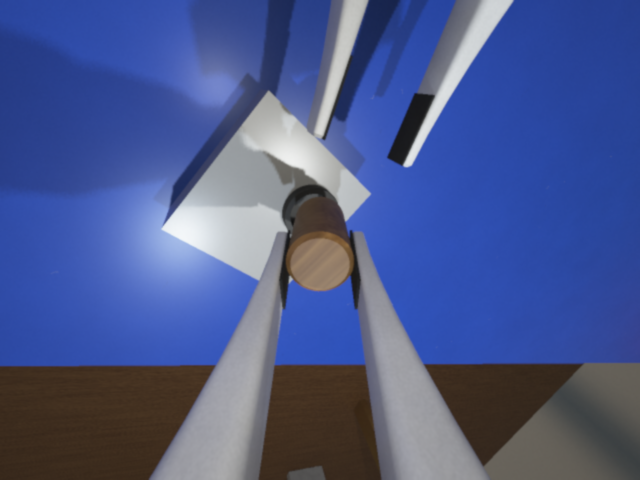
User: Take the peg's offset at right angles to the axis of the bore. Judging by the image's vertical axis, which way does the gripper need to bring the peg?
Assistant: Down
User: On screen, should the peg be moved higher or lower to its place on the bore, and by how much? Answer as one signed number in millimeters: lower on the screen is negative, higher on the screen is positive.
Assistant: -3 mm
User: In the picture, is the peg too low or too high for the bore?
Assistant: It's too high in the picture.
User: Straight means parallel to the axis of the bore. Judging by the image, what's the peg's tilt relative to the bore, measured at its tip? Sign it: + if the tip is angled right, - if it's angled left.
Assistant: 18°
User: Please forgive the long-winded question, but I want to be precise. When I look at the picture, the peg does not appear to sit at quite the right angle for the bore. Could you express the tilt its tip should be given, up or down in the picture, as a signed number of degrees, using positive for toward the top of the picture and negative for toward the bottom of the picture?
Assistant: +5°
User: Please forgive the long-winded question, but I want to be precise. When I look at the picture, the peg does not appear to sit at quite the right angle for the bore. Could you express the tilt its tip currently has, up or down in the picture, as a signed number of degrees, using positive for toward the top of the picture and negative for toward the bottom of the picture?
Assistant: -5°
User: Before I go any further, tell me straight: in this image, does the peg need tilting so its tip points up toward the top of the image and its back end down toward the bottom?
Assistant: Yes
